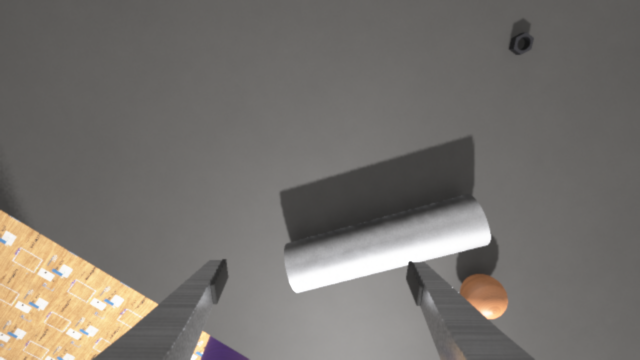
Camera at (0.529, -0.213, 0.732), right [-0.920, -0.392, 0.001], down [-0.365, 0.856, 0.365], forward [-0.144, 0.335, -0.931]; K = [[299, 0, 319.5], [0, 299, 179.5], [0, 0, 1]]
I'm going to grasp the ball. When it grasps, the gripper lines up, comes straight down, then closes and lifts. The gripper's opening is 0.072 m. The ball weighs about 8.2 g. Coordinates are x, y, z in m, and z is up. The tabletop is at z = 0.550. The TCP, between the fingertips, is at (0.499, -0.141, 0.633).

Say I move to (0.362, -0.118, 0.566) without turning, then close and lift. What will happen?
It's held firmly, and lifts cleanly.

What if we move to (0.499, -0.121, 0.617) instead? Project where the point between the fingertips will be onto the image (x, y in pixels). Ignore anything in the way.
(300, 280)

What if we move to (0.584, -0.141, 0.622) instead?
(120, 181)

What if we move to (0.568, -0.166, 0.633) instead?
(161, 150)

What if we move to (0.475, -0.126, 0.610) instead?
(350, 277)

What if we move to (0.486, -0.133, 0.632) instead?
(338, 290)

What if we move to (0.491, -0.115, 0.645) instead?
(311, 344)

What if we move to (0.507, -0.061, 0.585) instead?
(258, 312)

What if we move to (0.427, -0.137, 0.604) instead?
(439, 282)
